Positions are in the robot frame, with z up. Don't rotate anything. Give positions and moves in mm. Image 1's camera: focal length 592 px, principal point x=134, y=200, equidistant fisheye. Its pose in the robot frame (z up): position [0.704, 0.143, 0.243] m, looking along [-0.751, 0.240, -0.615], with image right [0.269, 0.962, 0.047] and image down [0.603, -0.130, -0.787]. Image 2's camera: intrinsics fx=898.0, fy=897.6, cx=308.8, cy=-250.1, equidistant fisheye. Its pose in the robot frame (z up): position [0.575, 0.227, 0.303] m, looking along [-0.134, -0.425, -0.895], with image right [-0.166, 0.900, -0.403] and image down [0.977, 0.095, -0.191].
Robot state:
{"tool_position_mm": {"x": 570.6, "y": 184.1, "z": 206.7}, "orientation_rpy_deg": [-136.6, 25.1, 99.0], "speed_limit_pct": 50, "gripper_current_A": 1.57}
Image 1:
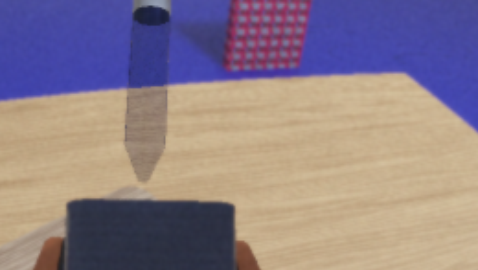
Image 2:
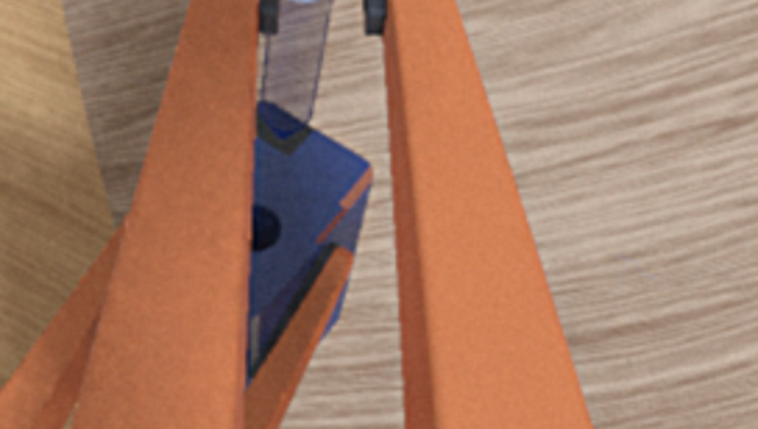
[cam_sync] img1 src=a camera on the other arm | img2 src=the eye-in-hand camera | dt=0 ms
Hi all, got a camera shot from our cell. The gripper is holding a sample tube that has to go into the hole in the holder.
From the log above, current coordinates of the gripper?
{"x": 570.6, "y": 184.1, "z": 206.7}
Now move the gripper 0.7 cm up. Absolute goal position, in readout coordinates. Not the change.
{"x": 570.6, "y": 184.1, "z": 213.7}
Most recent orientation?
[-136.6, 25.1, 99.0]
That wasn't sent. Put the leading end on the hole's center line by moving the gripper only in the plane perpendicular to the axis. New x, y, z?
{"x": 578.7, "y": 185.5, "z": 216.2}
